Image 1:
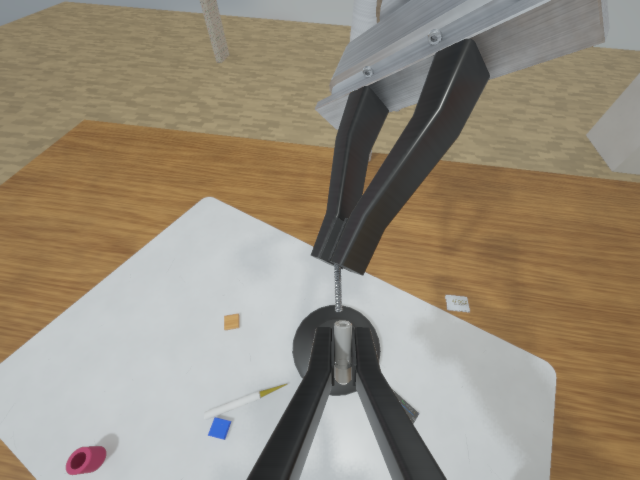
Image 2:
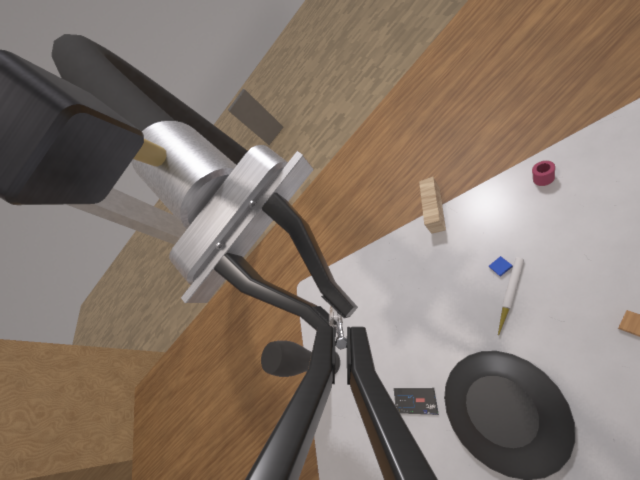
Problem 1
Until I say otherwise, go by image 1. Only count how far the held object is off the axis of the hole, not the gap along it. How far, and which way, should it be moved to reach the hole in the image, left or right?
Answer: 2 mm right

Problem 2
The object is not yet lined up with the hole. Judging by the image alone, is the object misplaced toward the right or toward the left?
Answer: Toward the left
